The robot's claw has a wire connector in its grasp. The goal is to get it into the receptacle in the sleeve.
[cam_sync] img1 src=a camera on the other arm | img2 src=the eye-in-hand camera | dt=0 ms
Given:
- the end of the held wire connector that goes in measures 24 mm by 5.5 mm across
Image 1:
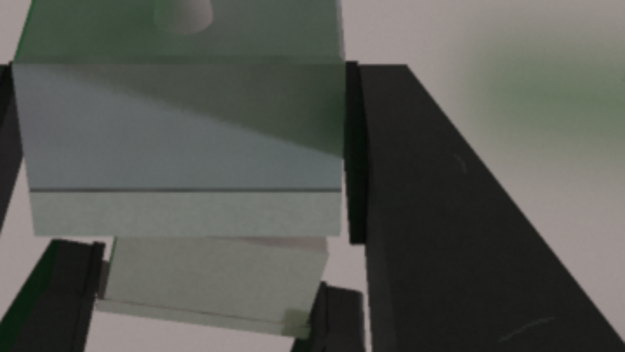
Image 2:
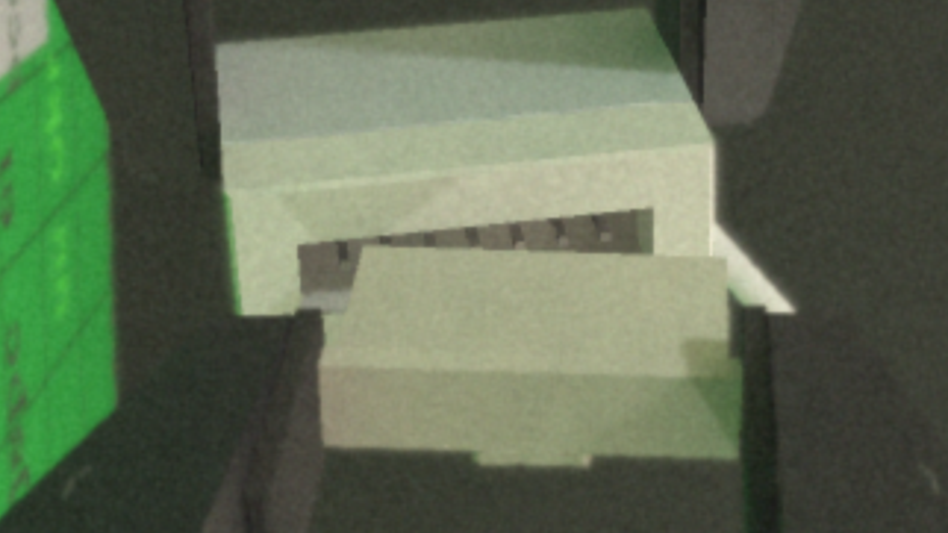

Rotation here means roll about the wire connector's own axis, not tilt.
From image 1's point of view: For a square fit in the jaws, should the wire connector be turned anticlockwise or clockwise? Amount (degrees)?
2 degrees clockwise

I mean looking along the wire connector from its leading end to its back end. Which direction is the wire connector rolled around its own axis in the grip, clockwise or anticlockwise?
anticlockwise
